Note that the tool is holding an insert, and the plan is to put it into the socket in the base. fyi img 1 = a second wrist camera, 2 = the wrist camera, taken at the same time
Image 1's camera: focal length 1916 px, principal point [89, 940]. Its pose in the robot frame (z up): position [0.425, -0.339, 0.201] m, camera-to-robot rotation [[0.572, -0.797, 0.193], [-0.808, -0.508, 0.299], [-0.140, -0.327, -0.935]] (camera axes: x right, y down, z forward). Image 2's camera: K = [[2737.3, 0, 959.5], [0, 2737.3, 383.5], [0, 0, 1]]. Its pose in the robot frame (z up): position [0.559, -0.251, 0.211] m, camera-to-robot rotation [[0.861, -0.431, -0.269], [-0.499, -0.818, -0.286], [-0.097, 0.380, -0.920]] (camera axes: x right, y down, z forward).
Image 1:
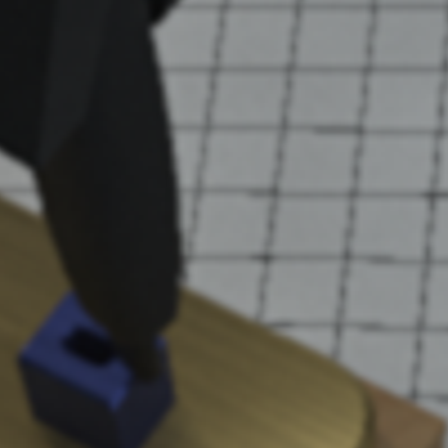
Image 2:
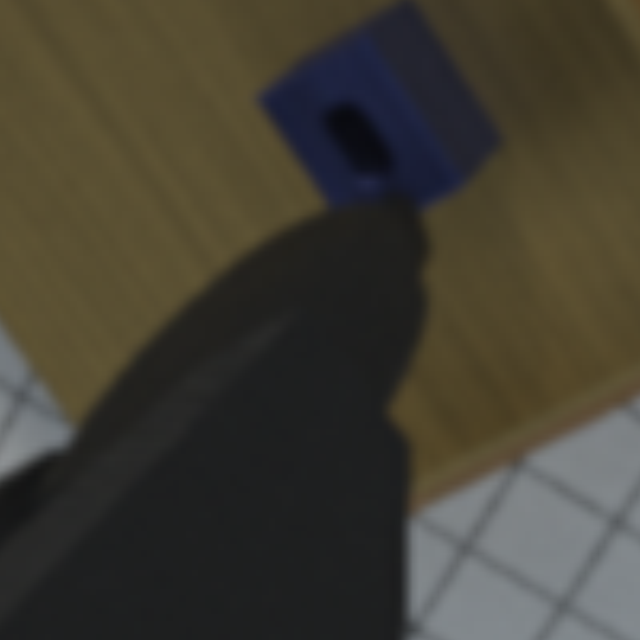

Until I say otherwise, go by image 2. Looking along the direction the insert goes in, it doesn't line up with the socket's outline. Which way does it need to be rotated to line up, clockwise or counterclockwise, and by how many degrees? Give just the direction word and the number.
counterclockwise 16

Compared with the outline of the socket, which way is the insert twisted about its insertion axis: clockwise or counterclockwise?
It's twisted clockwise.

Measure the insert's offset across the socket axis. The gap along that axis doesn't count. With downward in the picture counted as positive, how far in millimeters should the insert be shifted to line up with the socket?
-4.5 mm

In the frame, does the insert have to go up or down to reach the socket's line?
It has to go up in the frame.

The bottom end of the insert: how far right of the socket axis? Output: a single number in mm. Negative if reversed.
2.7

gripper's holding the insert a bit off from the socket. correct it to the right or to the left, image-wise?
to the left

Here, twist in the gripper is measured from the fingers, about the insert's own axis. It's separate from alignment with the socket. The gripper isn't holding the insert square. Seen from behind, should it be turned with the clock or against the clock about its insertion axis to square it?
It should be turned against the clock.

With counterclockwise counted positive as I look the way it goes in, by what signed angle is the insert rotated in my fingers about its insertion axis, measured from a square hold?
-16°
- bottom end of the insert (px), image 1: [140, 365]
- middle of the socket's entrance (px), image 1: [89, 346]
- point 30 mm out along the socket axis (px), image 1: [27, 73]
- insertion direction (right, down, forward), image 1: [0.14, 0.33, 0.93]
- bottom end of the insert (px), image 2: [407, 226]
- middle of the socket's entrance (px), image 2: [358, 143]
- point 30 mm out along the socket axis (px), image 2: [160, 341]
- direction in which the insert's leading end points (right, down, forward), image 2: [0.10, -0.38, 0.92]
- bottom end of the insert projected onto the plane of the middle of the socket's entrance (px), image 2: [411, 221]
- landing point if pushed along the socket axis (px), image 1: [141, 372]

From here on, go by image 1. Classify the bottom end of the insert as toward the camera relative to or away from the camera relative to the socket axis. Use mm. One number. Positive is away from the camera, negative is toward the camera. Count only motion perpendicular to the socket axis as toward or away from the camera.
-3.6

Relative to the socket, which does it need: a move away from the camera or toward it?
away
